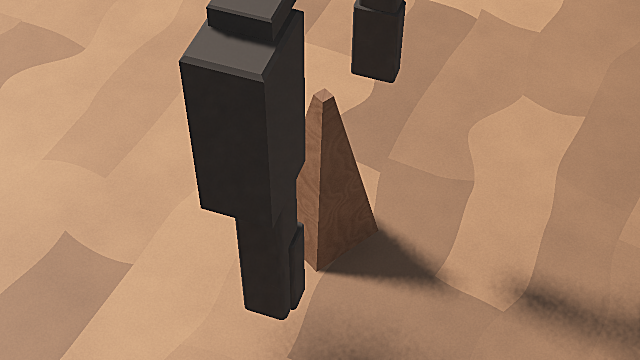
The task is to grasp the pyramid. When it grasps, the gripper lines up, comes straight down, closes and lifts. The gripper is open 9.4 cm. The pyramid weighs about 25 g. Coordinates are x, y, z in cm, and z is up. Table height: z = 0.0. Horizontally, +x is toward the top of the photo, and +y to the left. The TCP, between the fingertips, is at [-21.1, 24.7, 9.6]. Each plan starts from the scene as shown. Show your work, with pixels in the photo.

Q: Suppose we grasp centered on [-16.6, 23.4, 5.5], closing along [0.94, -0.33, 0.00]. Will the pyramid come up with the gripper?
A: Open fingertips: [321, 239] and [392, 75]
Their height above the table: 5.5 cm
Way in: clear.
The fingers overlap it by 0.8 cm from their tips.
They meet a corner or a slope.
That's too steep for friction to hold.
Answer: No.

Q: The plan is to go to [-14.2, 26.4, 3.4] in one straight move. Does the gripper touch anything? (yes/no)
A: Path of the gripper's tip: [330, 170] to [288, 144]
Height above the table: 9.6 cm to 3.4 cm
Nothing is in the way.
Answer: no

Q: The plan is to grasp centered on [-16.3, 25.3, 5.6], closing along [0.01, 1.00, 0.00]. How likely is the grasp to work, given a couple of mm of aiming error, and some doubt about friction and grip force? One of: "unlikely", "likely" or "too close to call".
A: Open fingertips: [195, 145] and [428, 147]
Their height above the table: 5.6 cm
Way in: clear.
The fingers overlap it by 2.6 cm from their tips.
Width at the pads: 2.0 cm
Once gripped, the pads press on it about 15° from head-on.
Weight: about 25 g
Center of mass: [322, 191], 0.1 cm horizontally from the middle of where it's gripped
The pads can hold that.
Answer: likely

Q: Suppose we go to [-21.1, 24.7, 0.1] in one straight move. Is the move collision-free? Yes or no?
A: Path of the gripper's tip: [330, 170] to [327, 319]
Height above the table: 9.6 cm to 0.1 cm
After 3.9 cm, a finger hits the pyramid at [348, 140].
Answer: No

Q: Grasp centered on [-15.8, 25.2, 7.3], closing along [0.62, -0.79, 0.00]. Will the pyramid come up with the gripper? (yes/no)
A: Open fingertips: [217, 163] and [405, 58]
Their height above the table: 7.3 cm
Way in: clear.
The fingers overlap it by 1.0 cm from their tips.
Width at the pads: 0.8 cm
Once gripped, the pads press on it about 10° from head-on.
Weight: about 25 g
Center of mass: [322, 191], 0.1 cm horizontally from the middle of where it's gripped
The pads can hold that.
Answer: yes

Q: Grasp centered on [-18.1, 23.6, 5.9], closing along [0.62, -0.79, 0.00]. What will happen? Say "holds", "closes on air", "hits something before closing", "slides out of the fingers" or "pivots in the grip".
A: Open fingertips: [259, 233] and [445, 120]
Their height above the table: 5.9 cm
Way in: clear.
Between the pads: nothing. They close 0.9 cm to the side of it.
Answer: closes on air

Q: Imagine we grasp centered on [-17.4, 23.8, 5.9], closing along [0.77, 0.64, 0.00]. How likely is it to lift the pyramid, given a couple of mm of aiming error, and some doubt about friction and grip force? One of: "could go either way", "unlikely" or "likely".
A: Open fingertips: [276, 95] and [433, 233]
Their height above the table: 5.9 cm
Way in: clear.
The fingers overlap it by 2.4 cm from their tips.
Width at the pads: 1.7 cm
Once gripped, the pads press on it about 10° from head-on.
Weight: about 25 g
Center of mass: [322, 191], 0.0 cm horizontally from the middle of where it's gripped
The pads can hold that.
Answer: likely

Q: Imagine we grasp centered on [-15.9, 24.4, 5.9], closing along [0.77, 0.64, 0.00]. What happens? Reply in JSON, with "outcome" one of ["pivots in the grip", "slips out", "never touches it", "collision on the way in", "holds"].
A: Open fingertips: [263, 71] and [414, 202]
Their height above the table: 5.9 cm
Way in: clear.
The fingers overlap it by 2.3 cm from their tips.
Width at the pads: 1.3 cm
Once gripped, the pads press on it about 10° from head-on.
Weight: about 25 g
Center of mass: [322, 191], 0.3 cm horizontally from the middle of where it's gripped
The pads can hold that.
Answer: {"outcome": "holds"}
